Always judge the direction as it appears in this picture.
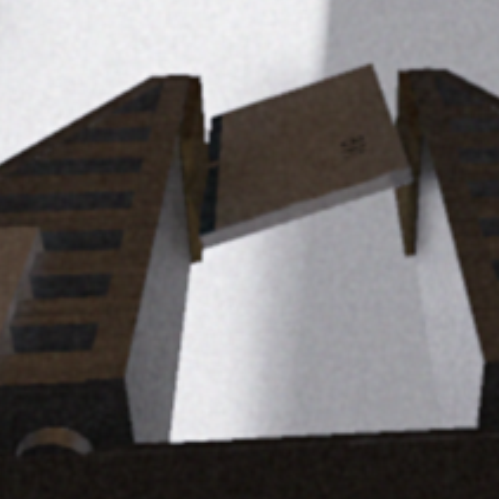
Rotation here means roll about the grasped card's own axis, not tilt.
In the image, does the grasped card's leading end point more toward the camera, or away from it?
Away
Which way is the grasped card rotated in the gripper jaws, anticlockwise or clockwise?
Anticlockwise
